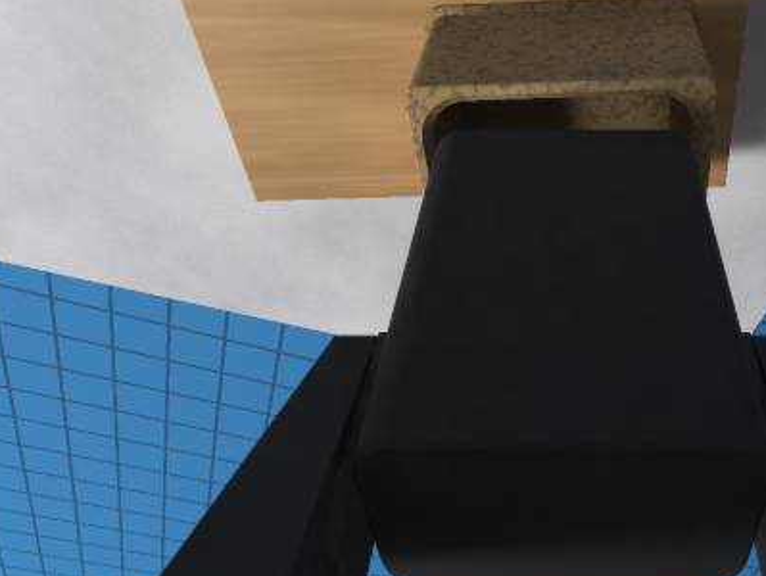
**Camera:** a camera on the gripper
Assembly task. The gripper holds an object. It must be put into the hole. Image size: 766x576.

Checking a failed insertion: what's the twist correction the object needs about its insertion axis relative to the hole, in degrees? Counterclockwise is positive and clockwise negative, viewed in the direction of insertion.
2°

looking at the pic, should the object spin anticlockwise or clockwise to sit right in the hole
anticlockwise

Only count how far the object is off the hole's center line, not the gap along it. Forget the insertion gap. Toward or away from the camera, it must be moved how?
Toward the camera

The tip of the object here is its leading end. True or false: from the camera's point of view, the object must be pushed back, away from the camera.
False
